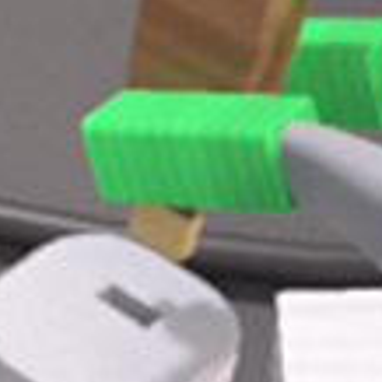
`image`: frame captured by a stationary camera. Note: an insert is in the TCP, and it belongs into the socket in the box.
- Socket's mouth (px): (128, 305)
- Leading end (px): (159, 243)
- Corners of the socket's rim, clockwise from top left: (93, 295), (111, 282), (164, 315), (146, 329)
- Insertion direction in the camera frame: [-0.15, 0.78, 0.61]
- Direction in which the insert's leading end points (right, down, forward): [-0.19, 0.80, 0.57]
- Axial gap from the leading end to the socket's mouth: 0.82 cm
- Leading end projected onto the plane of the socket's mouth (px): (146, 299)
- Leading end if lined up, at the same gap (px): (141, 249)
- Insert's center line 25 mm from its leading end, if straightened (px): (202, 56)
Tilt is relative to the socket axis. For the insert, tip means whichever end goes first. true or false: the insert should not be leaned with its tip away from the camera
false
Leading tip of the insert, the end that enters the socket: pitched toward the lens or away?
Toward the lens
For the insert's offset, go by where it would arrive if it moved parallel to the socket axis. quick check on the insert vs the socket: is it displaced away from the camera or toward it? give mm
away from the camera, 1.7 mm
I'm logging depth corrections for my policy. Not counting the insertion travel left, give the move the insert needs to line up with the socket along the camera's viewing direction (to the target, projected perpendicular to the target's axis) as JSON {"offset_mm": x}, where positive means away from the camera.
{"offset_mm": -1.7}
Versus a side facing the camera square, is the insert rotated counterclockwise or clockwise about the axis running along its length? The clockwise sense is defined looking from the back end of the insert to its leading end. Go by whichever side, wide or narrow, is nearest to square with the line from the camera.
Clockwise
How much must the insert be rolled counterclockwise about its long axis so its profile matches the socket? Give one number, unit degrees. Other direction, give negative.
-0.7
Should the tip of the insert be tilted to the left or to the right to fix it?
The tip should be tilted to the right.
